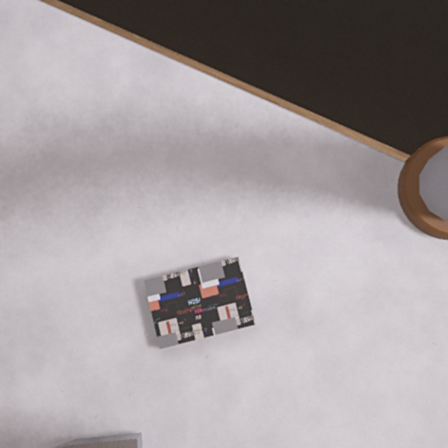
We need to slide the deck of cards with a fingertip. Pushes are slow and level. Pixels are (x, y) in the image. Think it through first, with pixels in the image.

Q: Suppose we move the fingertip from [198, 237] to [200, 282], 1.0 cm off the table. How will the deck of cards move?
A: Center of mass: [200, 302]
Looking along the push, its line passes 0.1 cm left of the center of mass.
That leaves almost no lever to turn it.
Answer: It slides along with almost no turn.
